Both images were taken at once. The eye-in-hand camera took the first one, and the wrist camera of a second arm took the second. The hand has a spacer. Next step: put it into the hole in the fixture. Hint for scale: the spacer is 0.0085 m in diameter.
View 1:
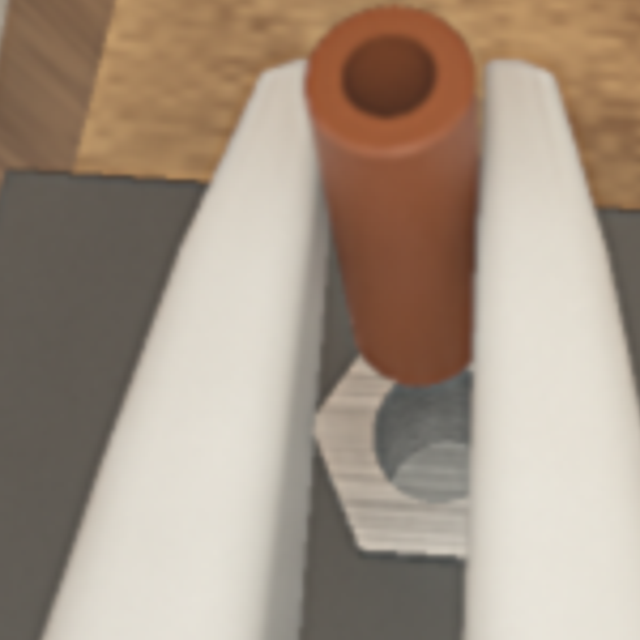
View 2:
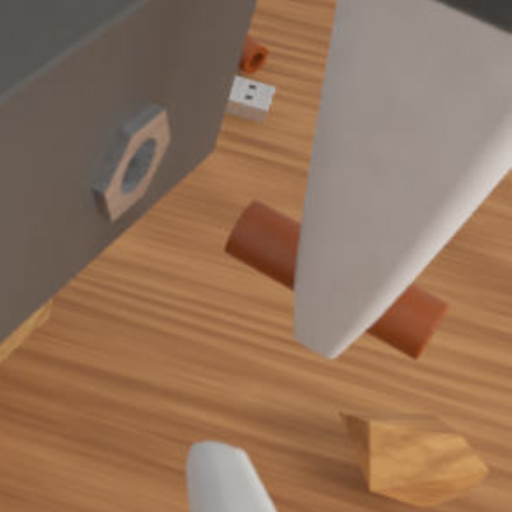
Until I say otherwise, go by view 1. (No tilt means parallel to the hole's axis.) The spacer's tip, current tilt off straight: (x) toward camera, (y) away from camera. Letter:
x

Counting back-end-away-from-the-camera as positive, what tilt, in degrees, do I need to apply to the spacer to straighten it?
-3 degrees

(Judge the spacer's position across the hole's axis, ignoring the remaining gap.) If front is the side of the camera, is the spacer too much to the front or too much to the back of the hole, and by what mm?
Too much to the back, 2 mm.

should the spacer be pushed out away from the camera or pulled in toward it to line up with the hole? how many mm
pulled in toward the camera, 2 mm
